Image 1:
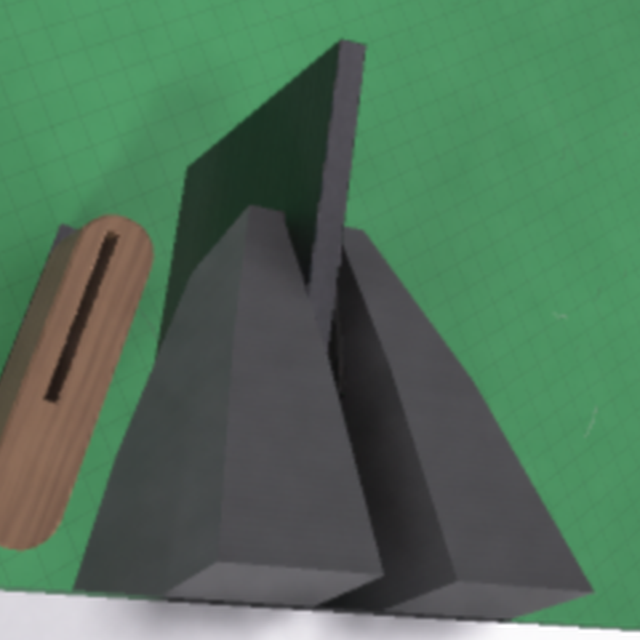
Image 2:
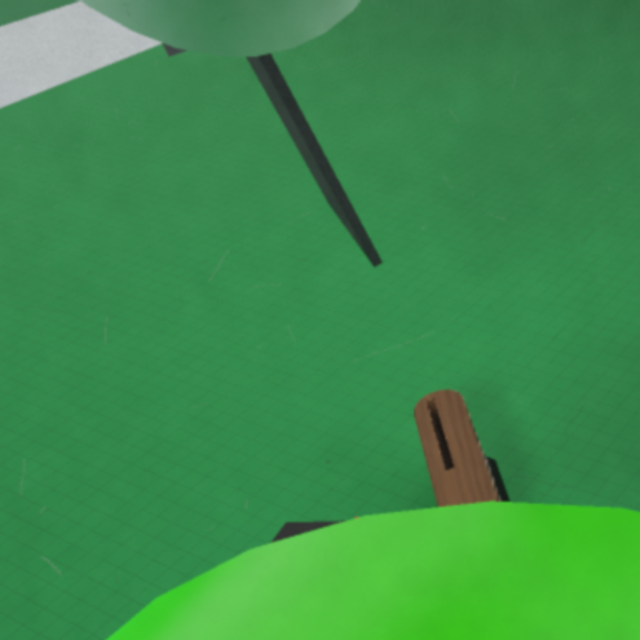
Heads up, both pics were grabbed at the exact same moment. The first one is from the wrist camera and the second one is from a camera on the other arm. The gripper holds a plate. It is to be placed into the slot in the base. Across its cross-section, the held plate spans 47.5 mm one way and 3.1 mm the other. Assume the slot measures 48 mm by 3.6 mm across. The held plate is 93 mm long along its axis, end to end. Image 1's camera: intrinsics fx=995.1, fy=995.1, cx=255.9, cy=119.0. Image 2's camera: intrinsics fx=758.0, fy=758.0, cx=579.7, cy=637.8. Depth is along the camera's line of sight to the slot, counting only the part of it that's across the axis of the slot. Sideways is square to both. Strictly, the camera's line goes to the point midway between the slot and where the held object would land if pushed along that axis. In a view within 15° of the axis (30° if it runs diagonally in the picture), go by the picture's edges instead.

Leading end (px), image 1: [174, 287]
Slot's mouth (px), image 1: [83, 313]
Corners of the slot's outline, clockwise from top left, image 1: [108, 229], [119, 233], [56, 403], [43, 399]
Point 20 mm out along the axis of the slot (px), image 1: [100, 308]
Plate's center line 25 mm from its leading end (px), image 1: [200, 281]
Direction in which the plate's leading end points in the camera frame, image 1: [-0.25, 0.20, 0.95]
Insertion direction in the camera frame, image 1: [-0.37, 0.24, 0.90]
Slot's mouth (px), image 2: [439, 432]
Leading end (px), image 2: [354, 232]
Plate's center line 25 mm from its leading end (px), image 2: [311, 154]
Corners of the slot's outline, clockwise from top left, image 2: [425, 400], [433, 398], [454, 467], [445, 470]
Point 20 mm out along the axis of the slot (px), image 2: [422, 392]
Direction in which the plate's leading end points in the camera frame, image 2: [0.25, 0.46, 0.85]
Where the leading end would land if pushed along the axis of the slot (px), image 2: [439, 432]
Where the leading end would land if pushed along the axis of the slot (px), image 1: [82, 314]
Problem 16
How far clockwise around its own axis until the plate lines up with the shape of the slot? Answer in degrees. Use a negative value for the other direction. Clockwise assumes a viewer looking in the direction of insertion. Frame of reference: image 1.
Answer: +11
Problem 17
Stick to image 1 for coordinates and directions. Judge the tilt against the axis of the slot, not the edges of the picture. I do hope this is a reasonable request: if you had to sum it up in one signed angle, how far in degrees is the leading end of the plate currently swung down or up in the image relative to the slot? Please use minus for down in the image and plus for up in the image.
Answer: +3°
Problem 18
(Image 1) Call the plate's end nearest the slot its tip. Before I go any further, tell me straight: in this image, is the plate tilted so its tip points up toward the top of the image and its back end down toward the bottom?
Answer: Yes
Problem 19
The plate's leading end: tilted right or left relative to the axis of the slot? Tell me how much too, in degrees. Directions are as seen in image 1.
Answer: Right, 7°
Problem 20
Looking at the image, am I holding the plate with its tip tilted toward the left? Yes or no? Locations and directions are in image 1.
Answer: No
